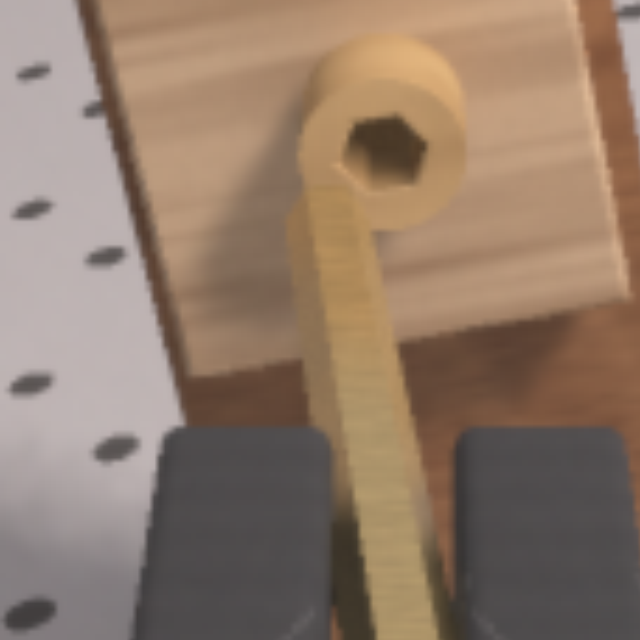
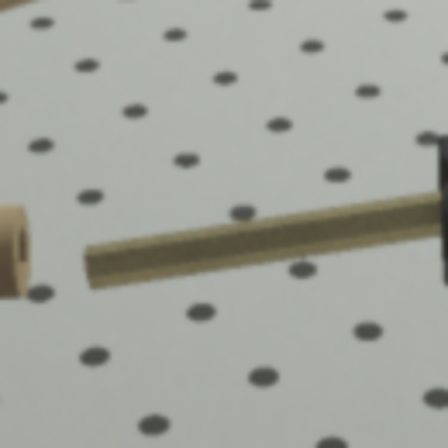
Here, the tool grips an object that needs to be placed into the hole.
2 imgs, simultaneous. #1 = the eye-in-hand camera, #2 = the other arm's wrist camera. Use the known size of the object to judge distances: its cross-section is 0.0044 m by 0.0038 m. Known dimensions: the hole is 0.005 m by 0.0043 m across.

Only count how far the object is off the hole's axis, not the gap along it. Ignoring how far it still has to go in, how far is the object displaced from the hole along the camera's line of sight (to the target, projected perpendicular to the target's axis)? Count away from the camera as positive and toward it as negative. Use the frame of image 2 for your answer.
-2.4 mm
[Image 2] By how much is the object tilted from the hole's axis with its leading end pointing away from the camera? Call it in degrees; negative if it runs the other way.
-1
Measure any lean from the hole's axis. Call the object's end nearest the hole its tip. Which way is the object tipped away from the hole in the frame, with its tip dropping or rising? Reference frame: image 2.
dropping
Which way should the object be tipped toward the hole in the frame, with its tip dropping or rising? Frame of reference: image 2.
rising
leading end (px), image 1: (326, 219)
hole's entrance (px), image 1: (382, 155)
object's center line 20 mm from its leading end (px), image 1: (353, 371)
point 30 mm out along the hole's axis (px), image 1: (382, 444)
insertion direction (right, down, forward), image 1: [0.00, -0.35, 0.94]
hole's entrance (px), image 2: (22, 251)
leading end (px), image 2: (87, 268)
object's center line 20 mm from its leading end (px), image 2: (291, 236)
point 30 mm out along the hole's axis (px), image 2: (328, 246)
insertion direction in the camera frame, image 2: [-1.00, 0.02, 0.05]
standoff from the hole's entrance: 6.6 mm
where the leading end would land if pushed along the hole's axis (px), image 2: (18, 269)
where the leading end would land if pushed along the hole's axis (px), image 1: (328, 164)
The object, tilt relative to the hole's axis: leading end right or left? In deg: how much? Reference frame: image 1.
4° left
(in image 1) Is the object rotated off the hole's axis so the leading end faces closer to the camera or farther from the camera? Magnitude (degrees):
6° farther
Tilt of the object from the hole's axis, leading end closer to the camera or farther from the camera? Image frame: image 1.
farther
